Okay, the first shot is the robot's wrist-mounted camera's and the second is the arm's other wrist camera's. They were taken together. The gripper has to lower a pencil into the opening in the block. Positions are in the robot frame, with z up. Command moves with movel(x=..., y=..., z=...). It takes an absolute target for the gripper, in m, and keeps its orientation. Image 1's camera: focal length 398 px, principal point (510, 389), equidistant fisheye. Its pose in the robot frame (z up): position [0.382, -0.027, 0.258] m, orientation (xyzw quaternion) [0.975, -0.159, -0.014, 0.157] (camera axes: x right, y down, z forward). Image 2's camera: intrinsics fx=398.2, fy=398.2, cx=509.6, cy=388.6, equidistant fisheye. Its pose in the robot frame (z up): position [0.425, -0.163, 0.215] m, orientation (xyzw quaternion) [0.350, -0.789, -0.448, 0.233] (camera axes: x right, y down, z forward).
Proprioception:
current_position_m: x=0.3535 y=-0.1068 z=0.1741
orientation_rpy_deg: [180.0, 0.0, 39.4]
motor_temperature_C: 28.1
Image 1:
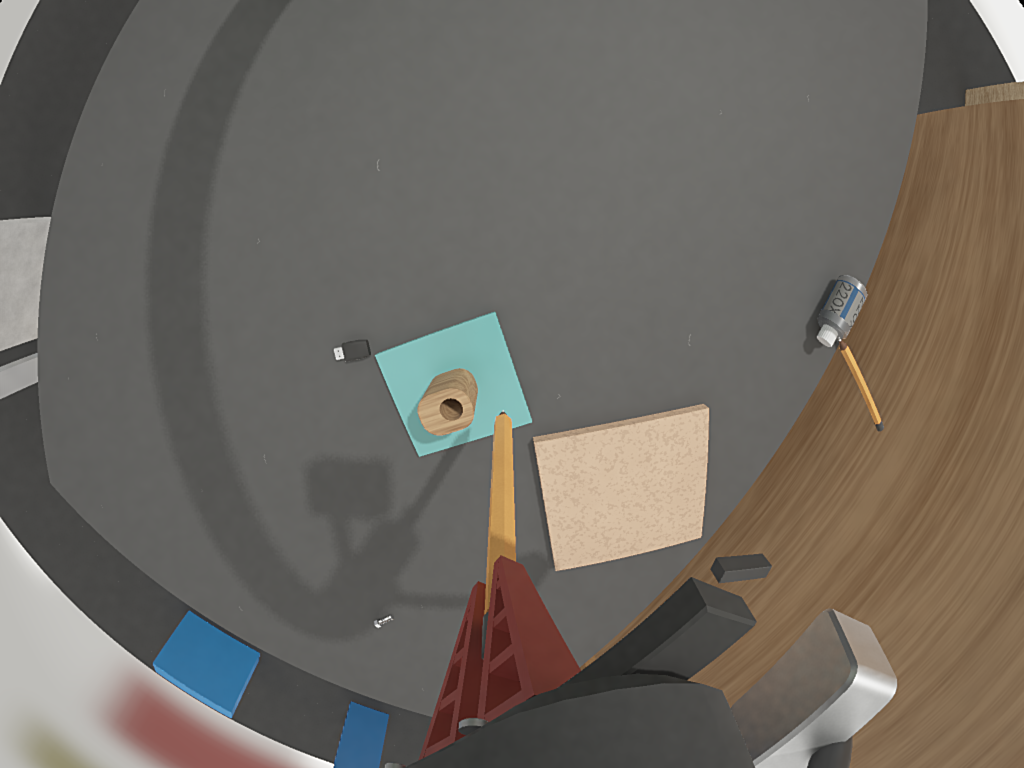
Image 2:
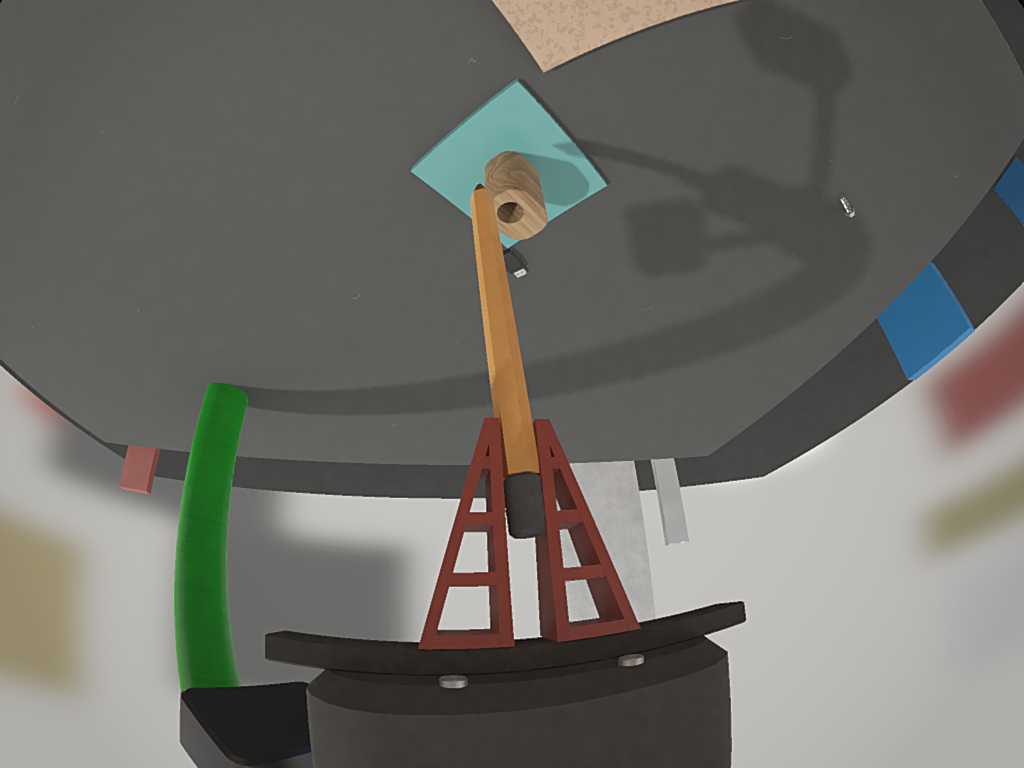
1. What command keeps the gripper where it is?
movel(x=0.3535, y=-0.1068, z=0.1741)
